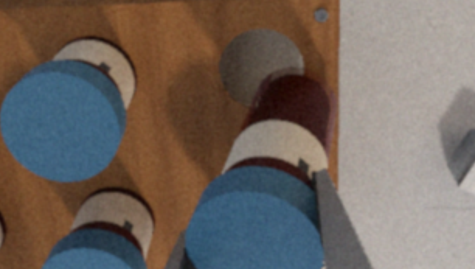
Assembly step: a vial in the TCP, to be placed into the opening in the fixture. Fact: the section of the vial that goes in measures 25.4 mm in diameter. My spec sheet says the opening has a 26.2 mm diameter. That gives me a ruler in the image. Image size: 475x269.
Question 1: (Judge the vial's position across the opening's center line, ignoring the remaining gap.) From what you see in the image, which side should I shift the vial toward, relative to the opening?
The left

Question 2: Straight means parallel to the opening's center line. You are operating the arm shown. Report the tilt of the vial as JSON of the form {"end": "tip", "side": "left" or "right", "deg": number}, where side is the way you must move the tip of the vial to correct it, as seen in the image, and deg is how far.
{"end": "tip", "side": "left", "deg": 9.9}

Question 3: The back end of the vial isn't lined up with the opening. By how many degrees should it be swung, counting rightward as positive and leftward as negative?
+9.9°

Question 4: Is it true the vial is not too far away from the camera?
No

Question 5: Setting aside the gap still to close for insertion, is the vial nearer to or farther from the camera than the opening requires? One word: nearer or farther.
farther

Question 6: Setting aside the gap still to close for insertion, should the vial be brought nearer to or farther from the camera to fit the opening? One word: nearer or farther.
nearer

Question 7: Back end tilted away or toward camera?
away

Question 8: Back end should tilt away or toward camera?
toward
